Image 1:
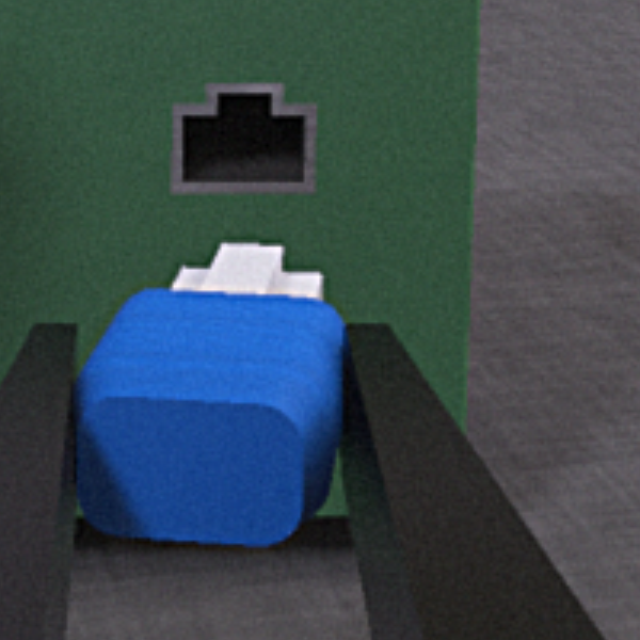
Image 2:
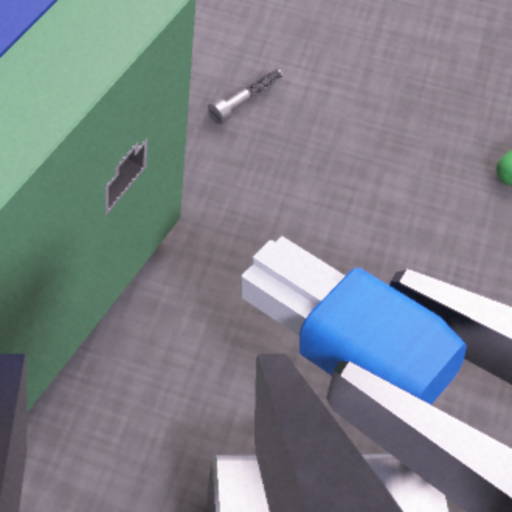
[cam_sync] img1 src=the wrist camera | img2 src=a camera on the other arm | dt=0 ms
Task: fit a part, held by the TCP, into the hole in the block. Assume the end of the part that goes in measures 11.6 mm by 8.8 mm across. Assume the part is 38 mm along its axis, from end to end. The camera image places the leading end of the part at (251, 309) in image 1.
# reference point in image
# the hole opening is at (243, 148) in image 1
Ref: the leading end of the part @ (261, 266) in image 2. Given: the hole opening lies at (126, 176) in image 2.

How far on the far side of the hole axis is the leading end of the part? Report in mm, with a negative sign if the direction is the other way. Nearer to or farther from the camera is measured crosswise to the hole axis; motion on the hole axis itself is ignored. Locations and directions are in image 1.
4.5

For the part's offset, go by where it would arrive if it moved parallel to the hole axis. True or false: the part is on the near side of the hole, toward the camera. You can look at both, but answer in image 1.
False

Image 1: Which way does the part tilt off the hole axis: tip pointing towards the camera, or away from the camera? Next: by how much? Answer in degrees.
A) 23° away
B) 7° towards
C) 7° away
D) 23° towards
C

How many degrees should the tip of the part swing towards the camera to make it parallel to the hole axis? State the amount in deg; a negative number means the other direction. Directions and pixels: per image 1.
7

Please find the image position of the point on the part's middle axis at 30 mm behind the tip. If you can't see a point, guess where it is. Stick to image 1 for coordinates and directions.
(204, 429)

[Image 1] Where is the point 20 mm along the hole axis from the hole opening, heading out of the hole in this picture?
(253, 217)

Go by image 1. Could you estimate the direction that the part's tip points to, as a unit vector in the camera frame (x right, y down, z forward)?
[0.15, -0.11, 0.98]

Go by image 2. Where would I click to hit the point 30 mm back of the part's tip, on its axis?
(399, 356)

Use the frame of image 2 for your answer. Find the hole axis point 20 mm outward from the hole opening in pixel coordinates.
(217, 225)

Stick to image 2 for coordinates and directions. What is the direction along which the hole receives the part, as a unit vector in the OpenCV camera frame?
[-0.83, -0.43, 0.36]

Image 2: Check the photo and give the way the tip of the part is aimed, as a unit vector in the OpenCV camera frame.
[-0.73, -0.45, 0.52]

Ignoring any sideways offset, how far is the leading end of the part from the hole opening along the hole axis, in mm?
29.9 mm

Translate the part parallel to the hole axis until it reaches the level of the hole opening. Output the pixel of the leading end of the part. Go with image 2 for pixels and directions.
(124, 192)

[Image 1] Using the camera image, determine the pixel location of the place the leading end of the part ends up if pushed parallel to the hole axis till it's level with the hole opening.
(238, 193)

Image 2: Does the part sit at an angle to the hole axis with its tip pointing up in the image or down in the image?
up

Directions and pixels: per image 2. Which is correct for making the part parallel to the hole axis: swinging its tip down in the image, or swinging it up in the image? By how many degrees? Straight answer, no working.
down, 4°

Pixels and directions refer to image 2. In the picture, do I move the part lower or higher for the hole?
Move it higher in the picture.
